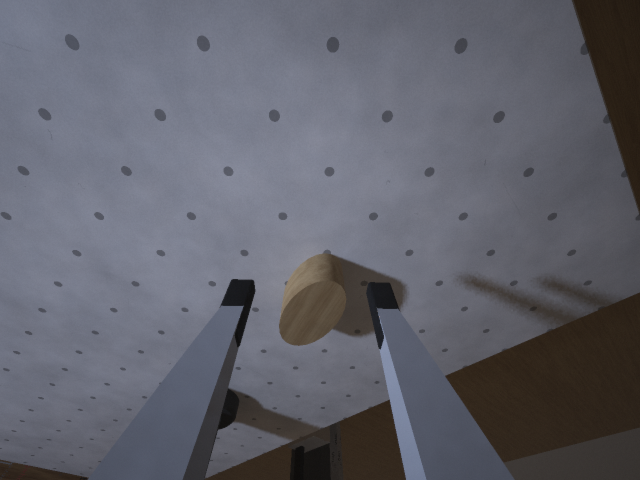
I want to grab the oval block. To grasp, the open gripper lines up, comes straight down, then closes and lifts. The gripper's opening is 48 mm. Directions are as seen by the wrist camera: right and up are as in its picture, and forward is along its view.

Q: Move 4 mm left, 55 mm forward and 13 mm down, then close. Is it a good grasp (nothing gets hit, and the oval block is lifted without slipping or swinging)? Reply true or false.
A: false

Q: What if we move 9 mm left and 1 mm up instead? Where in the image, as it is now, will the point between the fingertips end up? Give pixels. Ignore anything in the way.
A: [290, 284]

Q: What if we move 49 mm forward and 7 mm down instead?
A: [314, 282]

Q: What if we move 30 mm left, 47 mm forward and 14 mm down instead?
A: [265, 295]

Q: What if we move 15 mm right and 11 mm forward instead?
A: [343, 282]
